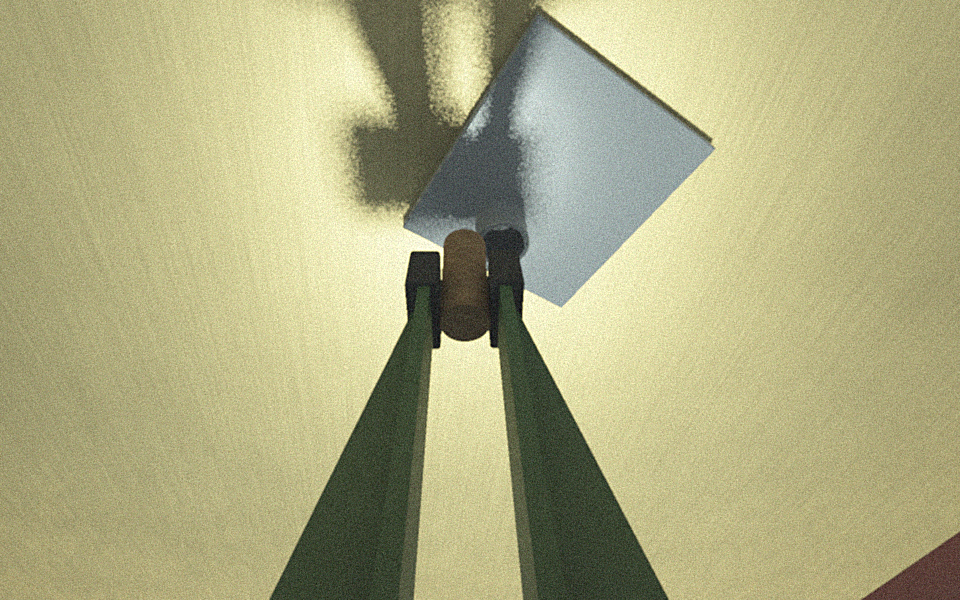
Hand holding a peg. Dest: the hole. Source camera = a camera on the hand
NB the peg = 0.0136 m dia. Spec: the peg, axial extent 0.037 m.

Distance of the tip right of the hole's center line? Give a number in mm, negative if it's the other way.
-13
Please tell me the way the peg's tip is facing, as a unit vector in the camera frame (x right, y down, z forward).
[-0.03, -0.64, 0.77]
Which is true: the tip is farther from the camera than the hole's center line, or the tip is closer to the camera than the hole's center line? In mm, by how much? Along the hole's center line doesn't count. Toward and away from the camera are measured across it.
1 mm closer
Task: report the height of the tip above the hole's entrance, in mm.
2
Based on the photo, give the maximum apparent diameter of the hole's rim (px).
43
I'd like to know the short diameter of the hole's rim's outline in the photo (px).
36
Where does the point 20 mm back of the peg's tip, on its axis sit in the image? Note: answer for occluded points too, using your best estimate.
(464,284)
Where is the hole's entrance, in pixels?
(503,245)
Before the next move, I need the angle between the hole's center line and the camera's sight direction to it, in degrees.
34
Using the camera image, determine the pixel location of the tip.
(464,246)
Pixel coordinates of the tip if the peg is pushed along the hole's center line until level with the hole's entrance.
(464,243)
